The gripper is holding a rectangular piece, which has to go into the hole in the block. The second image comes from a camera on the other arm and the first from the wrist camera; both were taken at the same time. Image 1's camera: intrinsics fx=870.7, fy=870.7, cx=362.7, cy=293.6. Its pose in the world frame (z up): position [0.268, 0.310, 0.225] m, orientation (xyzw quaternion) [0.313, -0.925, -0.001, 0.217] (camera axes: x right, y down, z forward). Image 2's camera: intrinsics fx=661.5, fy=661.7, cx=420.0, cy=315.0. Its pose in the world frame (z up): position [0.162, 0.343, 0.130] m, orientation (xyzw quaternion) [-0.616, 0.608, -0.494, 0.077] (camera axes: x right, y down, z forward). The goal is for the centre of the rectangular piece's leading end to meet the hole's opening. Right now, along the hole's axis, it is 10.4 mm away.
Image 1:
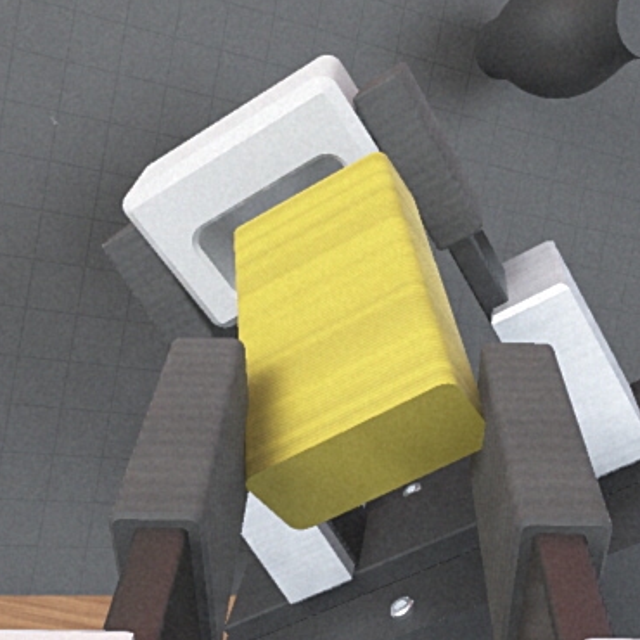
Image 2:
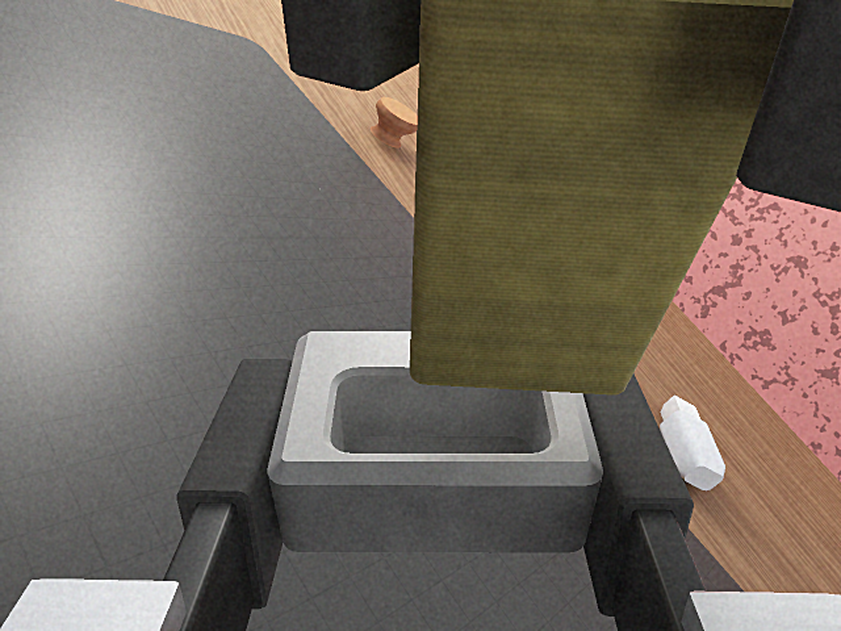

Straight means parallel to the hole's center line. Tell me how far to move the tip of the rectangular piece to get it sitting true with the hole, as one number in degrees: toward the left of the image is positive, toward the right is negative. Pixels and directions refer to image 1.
-12°
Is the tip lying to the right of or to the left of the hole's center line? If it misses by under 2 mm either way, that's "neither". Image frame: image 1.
right
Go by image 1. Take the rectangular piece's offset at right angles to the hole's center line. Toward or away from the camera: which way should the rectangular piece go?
Away from the camera
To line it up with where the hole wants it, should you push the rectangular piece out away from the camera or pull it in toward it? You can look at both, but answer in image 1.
Push out
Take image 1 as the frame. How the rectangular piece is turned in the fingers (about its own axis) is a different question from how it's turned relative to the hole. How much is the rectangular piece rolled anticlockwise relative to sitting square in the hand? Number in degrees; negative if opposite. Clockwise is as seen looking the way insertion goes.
30
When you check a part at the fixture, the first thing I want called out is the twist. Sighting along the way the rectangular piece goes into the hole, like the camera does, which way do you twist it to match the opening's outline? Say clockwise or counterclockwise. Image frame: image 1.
counterclockwise
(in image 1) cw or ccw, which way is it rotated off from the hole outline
cw
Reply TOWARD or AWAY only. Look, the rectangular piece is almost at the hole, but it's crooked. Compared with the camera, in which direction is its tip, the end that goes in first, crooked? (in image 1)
TOWARD
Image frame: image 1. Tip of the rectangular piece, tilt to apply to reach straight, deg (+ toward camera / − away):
-9°
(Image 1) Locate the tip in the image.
(324, 219)
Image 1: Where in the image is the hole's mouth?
(284, 230)
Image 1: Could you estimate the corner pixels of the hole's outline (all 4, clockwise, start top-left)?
(189, 237), (333, 152), (380, 223), (239, 301)
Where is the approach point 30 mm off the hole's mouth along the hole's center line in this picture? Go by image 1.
(263, 309)
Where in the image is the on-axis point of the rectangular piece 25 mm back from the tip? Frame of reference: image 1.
(342, 315)
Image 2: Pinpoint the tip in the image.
(516, 347)
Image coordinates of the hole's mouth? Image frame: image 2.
(440, 407)
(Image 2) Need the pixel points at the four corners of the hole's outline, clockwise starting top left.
(338, 371), (539, 371), (555, 448), (327, 448)
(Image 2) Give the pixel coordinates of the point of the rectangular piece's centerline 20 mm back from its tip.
(541, 249)
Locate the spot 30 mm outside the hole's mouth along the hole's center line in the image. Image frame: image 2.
(444, 230)
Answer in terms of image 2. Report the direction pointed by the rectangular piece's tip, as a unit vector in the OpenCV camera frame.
[-0.03, 0.61, 0.79]
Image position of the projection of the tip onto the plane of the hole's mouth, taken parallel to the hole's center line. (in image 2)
(510, 400)
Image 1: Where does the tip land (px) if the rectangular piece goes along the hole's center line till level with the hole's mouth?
(328, 196)
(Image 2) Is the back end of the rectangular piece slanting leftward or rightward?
It slants rightward.
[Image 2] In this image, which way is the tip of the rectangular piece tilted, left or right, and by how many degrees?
Left, 4 degrees
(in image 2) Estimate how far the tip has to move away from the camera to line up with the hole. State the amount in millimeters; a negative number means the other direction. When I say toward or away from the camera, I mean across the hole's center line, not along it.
-2.5
